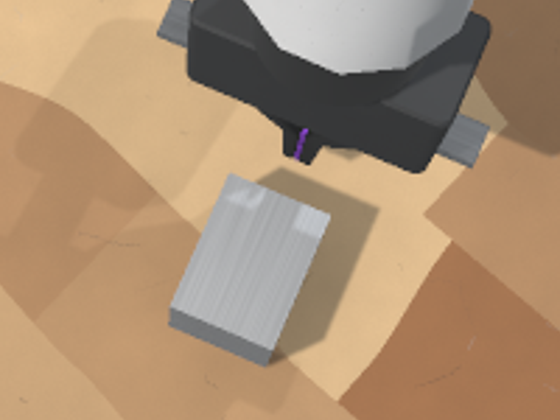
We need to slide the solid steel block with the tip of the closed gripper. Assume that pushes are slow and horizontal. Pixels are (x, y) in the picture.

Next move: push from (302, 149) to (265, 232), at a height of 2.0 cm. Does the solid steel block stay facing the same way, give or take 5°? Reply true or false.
true
